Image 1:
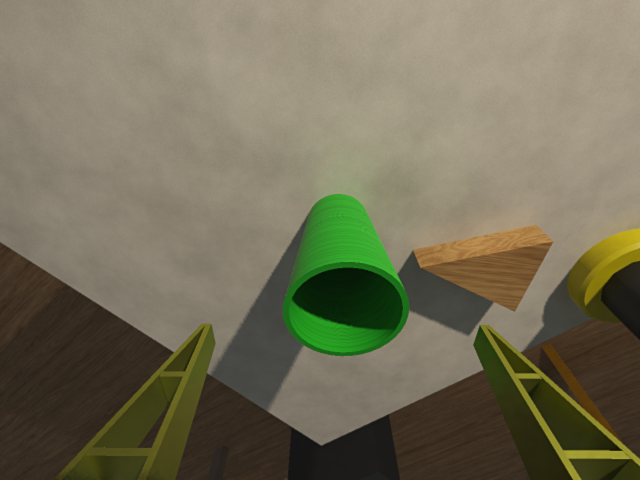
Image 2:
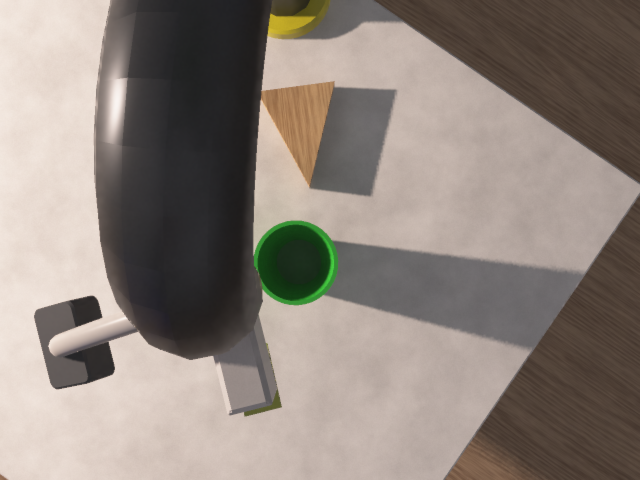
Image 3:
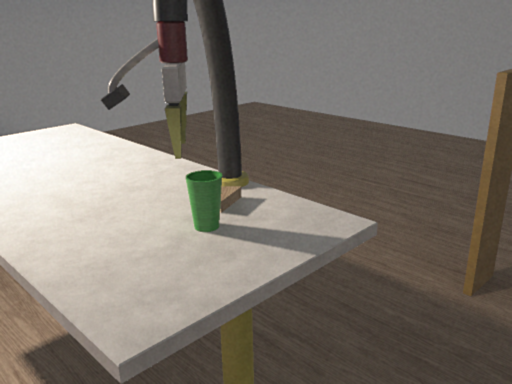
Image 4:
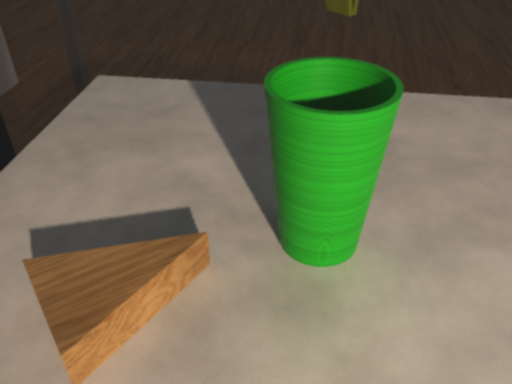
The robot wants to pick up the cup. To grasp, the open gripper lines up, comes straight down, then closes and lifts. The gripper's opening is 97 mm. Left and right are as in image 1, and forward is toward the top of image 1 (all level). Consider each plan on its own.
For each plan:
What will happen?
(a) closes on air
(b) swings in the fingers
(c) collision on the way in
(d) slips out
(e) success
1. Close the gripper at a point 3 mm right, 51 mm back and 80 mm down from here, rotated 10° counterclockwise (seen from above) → e
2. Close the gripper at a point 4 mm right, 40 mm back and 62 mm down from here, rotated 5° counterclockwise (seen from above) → e
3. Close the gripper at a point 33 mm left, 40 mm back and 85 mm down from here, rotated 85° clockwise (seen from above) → d
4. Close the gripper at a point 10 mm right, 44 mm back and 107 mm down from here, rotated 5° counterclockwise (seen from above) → e
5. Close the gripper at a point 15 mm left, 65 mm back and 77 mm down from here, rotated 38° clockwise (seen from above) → d
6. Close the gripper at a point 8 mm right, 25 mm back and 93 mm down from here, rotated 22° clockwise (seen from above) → e
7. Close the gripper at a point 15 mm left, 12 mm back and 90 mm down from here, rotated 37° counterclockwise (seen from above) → d
